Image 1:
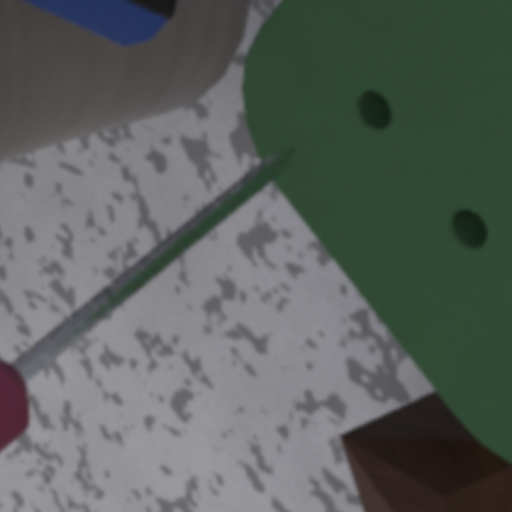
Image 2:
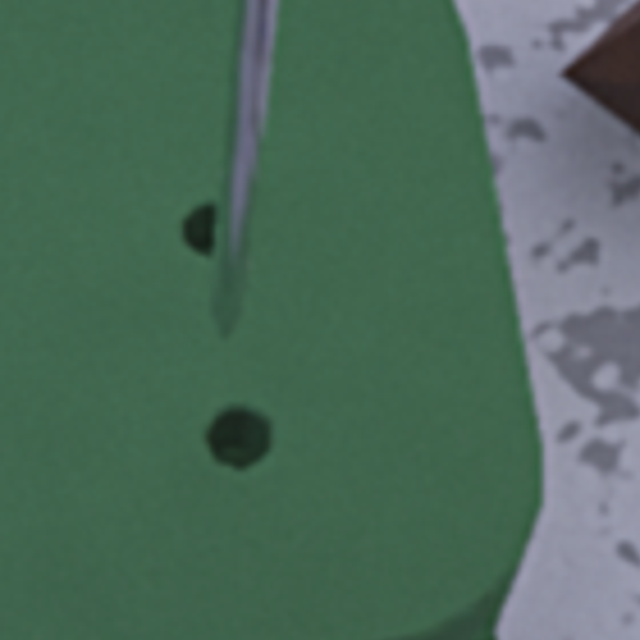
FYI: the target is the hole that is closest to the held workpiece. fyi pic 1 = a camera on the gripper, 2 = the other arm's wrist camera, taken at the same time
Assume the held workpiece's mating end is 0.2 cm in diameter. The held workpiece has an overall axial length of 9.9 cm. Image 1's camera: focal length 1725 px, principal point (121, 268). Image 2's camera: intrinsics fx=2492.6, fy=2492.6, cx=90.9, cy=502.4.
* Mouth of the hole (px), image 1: (372, 111)
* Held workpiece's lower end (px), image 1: (294, 149)
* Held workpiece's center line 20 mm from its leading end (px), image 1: (151, 264)
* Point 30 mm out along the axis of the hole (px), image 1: (145, 237)
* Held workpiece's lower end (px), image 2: (224, 339)
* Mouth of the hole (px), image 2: (239, 436)
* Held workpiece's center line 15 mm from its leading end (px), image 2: (241, 156)
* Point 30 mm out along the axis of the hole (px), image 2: (272, 150)
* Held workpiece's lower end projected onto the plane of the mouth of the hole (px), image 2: (214, 439)
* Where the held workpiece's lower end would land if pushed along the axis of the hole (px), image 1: (379, 101)
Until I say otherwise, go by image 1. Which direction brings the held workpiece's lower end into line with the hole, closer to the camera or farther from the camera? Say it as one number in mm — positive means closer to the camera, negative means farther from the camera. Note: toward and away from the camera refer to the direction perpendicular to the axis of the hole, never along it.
-1.4
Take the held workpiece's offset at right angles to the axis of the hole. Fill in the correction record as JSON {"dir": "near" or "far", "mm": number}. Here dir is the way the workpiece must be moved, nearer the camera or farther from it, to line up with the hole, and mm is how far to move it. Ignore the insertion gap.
{"dir": "far", "mm": 1.4}
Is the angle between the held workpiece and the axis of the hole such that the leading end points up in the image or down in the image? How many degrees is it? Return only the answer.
8 degrees up
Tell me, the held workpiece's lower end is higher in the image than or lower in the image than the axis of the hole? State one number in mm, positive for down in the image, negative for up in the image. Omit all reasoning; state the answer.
-0.4
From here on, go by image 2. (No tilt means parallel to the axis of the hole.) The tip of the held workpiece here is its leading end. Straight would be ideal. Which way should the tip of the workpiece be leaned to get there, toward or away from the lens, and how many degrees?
Away from the lens, 8°
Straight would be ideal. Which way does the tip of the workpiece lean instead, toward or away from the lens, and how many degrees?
Toward the lens, 8°
